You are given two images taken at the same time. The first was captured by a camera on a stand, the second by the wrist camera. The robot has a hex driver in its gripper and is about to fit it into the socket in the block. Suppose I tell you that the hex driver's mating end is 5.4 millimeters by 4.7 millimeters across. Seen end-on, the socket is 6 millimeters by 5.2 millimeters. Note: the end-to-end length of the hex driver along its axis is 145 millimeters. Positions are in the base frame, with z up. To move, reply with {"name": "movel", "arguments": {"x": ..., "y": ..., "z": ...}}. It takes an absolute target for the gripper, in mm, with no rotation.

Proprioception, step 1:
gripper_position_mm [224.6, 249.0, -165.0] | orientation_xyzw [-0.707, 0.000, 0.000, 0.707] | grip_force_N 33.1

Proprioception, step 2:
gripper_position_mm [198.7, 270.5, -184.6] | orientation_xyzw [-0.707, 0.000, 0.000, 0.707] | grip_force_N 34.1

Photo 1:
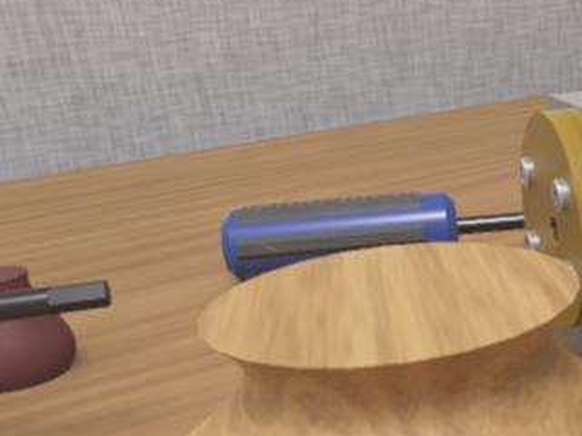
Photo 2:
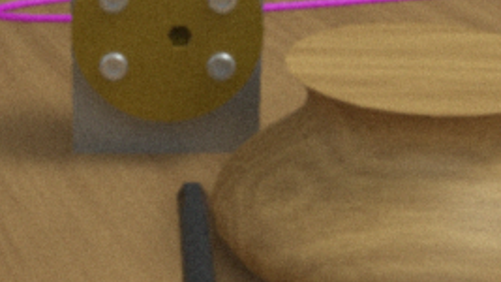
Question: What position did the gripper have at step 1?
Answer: [224.6, 249.0, -165.0]
